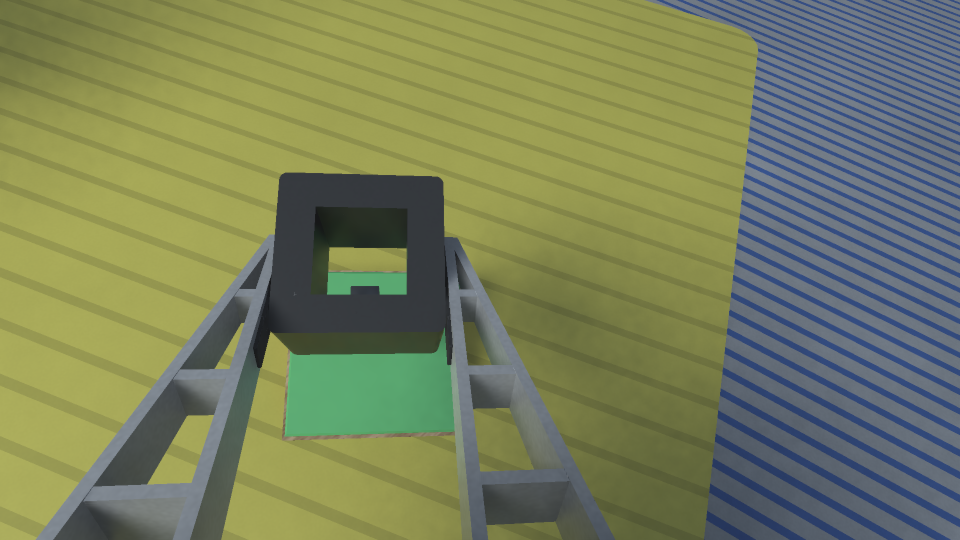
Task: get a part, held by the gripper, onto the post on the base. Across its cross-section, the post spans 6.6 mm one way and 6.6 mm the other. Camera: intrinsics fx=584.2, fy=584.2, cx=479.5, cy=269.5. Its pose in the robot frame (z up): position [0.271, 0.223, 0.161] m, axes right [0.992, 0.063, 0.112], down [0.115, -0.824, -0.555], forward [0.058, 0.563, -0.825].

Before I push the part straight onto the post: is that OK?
Yes. It's lined up and straight, so guide it straight on.

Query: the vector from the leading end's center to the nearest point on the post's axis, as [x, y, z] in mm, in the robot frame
[-1.2, -0.4, -0.1]

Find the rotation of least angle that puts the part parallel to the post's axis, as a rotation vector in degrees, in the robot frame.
[0, 0, 0]

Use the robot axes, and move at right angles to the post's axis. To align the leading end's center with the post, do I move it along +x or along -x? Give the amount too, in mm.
1.2 mm -x
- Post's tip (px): (364, 299)
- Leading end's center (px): (367, 284)
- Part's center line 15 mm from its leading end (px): (363, 261)
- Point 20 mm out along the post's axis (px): (358, 273)
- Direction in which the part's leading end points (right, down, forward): [-0.13, 0.31, 0.94]
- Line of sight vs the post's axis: 16°
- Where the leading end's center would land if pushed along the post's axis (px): (370, 298)
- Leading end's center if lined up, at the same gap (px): (361, 285)
